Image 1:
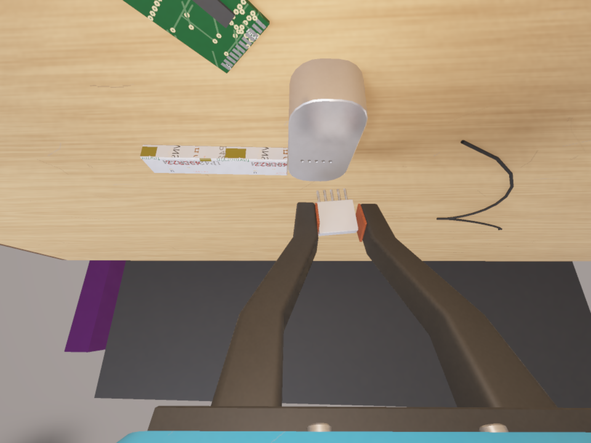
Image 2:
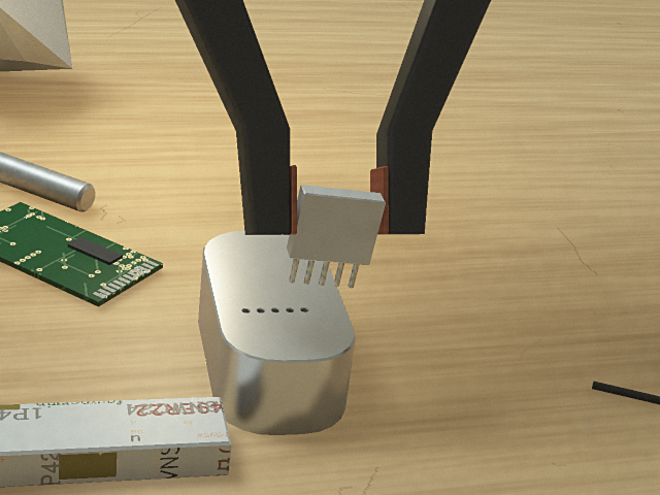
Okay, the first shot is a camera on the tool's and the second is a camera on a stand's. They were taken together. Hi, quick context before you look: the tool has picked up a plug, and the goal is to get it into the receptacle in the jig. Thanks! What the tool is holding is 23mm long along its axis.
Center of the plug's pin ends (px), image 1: (331,189)
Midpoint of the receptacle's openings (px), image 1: (316,161)
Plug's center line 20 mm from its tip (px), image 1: (337,226)
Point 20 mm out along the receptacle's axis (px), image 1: (317,197)
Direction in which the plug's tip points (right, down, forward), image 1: [-0.10, -0.93, 0.35]
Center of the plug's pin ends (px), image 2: (321,284)
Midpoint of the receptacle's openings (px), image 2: (275,310)
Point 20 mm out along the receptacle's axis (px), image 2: (283,236)
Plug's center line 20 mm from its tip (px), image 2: (340,206)
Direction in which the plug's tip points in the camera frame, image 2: [-0.21, 0.87, 0.45]
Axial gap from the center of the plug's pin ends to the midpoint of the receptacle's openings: 11.8 mm
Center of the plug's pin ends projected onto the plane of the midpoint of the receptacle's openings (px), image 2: (315,327)
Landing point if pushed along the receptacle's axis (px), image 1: (330,169)
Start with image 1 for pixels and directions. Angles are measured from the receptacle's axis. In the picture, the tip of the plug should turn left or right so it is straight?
right
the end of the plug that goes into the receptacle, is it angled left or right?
left
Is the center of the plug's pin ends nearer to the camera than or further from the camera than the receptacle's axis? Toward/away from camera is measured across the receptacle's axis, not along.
Further
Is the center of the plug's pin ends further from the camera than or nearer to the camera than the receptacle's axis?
Further
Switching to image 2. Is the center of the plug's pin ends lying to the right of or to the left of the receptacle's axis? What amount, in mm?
Right, 9.8 mm
